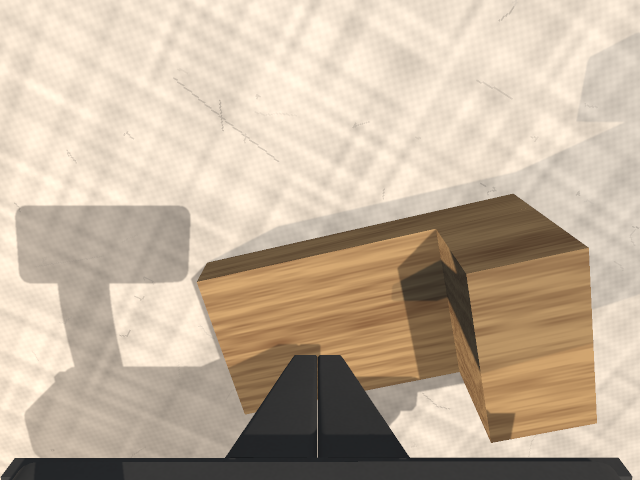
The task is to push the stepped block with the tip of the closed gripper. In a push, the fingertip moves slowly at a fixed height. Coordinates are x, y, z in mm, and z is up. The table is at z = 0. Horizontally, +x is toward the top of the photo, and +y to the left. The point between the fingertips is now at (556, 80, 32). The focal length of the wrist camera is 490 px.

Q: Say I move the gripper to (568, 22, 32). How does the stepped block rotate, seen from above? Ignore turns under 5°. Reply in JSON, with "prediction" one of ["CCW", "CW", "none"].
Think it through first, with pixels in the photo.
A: The push goes from (317, 361) to (514, 325).
In the photo, it goes mostly right.
The center of mass is at (420, 312). Projected to the push's height, it's at (430, 338).
The push's line passes through the center of mass.
Pushing right, through the center of mass, slides it with almost no turn.
Answer: {"prediction": "none"}

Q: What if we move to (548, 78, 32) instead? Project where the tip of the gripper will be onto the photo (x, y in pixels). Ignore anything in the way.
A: (324, 383)

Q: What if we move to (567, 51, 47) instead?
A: (424, 358)

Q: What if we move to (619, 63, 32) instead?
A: (381, 152)
